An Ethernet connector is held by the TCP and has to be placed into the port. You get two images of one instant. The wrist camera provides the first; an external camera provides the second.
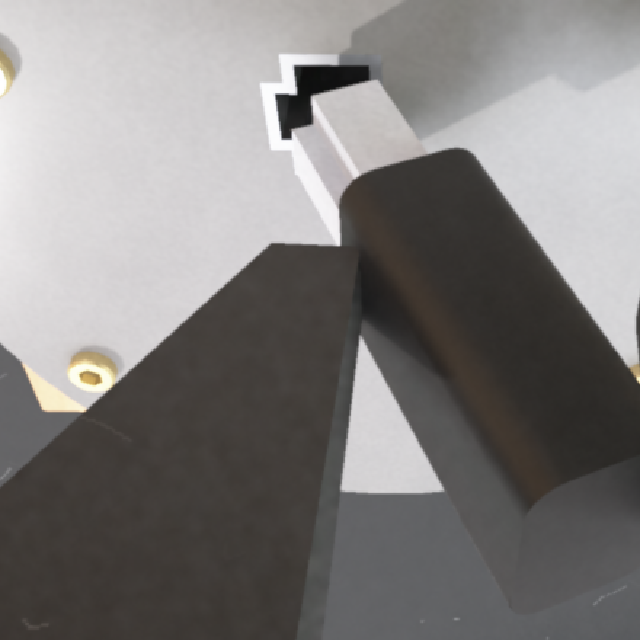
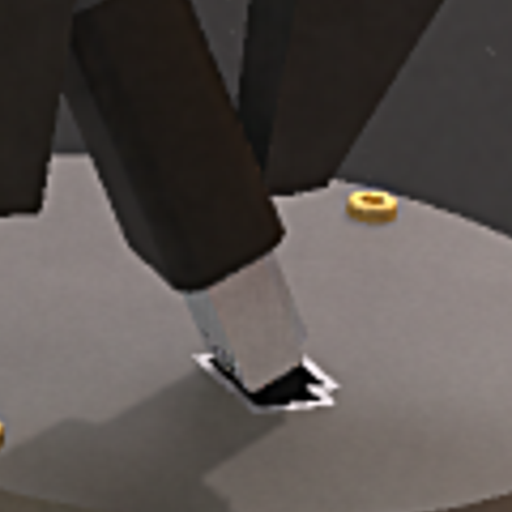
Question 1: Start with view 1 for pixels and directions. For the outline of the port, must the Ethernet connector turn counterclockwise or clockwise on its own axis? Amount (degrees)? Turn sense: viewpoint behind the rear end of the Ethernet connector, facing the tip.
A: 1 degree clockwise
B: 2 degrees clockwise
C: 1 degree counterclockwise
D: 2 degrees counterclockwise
D
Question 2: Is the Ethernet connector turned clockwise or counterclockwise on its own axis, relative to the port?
clockwise
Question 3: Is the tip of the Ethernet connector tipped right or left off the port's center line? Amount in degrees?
26 degrees left
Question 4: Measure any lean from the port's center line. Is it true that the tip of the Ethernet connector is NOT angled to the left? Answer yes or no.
no
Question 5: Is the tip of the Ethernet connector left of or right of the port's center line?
right
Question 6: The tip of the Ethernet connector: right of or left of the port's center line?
right
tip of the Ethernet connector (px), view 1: (345, 135)
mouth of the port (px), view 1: (336, 117)
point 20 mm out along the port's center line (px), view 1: (314, 256)
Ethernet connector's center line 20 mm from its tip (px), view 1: (429, 268)
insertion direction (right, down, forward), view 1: [0.04, -0.75, 0.66]
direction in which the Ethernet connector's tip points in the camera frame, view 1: [-0.41, -0.70, 0.59]
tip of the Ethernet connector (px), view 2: (255, 356)
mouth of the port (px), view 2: (263, 380)
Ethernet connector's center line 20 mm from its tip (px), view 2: (190, 201)
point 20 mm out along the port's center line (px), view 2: (280, 200)
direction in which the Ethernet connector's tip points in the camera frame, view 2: [0.34, 0.87, 0.36]
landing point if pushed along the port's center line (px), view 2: (253, 381)
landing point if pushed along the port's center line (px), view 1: (348, 118)
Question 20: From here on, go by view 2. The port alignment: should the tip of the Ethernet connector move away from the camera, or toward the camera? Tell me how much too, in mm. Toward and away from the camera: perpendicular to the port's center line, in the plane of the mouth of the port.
0.6 mm away
